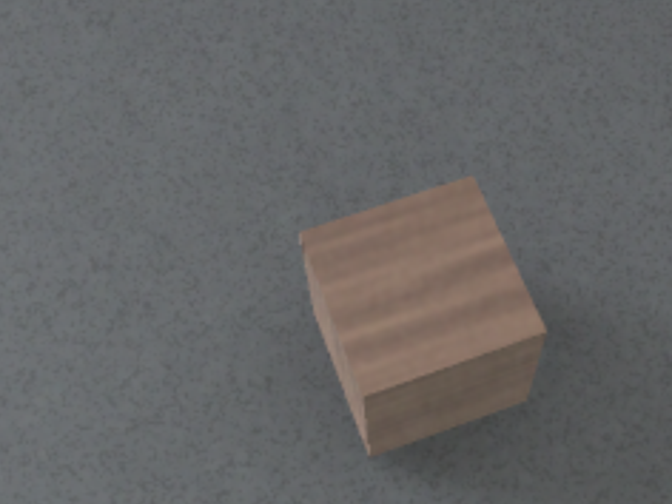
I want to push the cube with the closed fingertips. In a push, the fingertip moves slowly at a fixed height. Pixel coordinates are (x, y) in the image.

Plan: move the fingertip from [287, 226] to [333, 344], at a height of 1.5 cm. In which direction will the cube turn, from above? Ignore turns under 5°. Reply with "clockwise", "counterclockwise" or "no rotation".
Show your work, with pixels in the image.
In the image, it goes mostly down.
The center of mass is at [419, 321]. Projected to the push's height, it's at [419, 329].
The push's line passes left of the center of mass.
Pushing down, left of the center of mass, turns it counterclockwise.
Answer: counterclockwise
